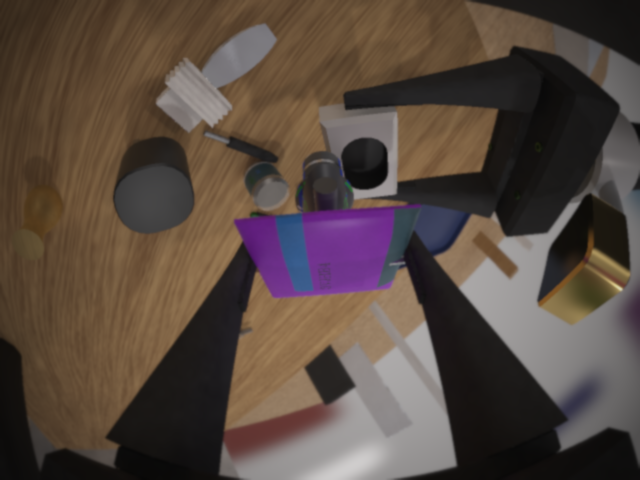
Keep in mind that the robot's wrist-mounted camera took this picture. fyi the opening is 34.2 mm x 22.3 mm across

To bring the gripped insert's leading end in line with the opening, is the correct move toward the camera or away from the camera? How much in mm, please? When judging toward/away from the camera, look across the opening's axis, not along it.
toward, 0.8 mm
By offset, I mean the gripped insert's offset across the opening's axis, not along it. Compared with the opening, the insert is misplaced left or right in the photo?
Left
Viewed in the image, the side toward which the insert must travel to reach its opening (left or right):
Right
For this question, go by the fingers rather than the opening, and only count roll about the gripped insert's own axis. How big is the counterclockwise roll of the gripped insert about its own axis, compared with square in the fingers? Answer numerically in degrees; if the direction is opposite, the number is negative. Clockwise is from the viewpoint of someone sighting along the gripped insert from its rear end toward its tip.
0
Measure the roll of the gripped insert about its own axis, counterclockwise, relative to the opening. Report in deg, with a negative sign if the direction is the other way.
-8
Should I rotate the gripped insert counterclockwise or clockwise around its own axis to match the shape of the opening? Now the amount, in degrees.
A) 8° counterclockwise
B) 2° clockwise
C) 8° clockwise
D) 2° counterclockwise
A
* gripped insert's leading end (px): (322, 174)
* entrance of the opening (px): (365, 165)
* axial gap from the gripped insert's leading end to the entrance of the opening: 1.7 mm
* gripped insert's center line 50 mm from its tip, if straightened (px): (325, 266)
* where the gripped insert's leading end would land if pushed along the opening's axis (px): (322, 171)
